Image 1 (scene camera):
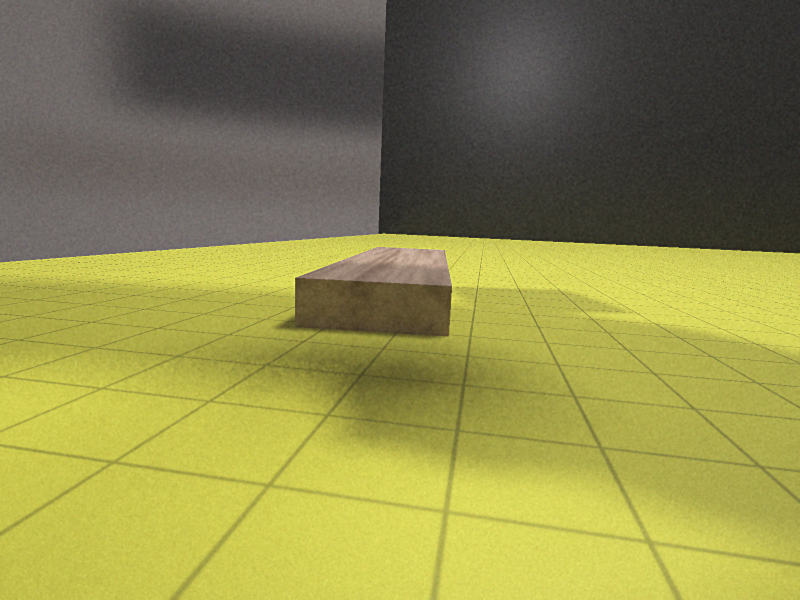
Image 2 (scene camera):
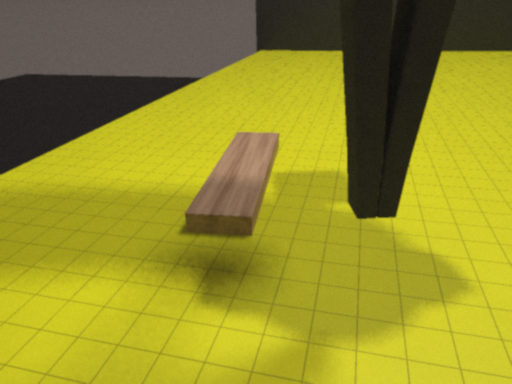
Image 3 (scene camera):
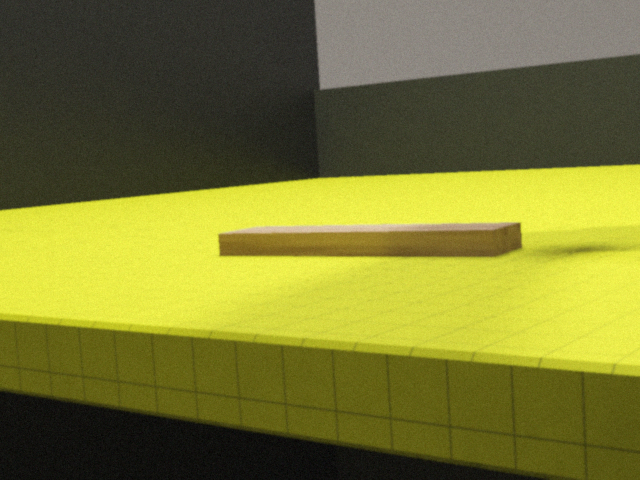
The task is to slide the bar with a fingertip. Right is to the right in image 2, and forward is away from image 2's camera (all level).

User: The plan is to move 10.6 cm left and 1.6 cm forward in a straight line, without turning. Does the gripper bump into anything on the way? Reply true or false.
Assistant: false
